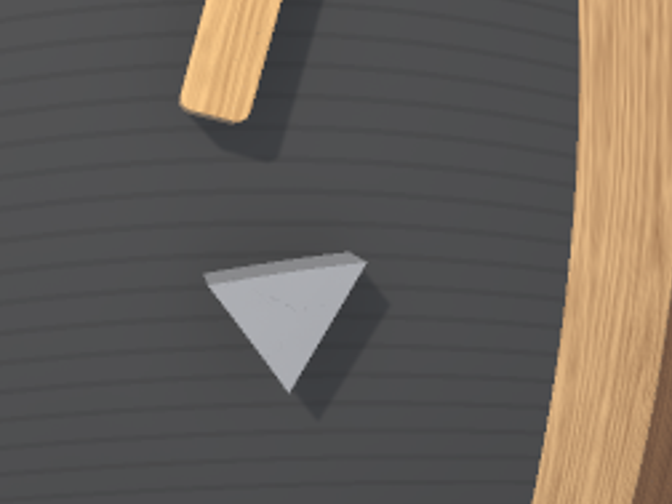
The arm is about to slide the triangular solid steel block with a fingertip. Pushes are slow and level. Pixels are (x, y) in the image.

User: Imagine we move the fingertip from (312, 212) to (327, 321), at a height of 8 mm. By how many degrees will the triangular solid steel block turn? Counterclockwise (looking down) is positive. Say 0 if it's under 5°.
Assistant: -57

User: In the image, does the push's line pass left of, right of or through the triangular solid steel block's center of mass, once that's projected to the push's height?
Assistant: Right of it

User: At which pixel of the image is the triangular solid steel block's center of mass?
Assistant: (283, 306)

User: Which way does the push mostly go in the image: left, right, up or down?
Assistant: down
